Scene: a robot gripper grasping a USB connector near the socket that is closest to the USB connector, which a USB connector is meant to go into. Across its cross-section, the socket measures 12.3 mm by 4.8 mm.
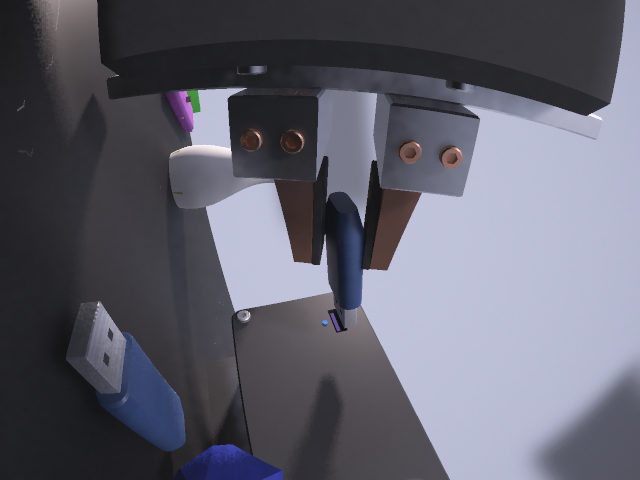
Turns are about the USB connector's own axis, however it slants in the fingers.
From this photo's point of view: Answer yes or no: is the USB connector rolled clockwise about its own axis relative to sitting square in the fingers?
No
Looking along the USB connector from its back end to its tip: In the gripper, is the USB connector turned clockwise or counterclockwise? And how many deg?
Counterclockwise, 23°
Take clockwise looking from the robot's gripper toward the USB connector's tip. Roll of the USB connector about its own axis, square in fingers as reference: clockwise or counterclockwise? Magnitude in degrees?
Counterclockwise, 23°
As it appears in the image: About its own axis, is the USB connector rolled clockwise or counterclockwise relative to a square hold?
Counterclockwise
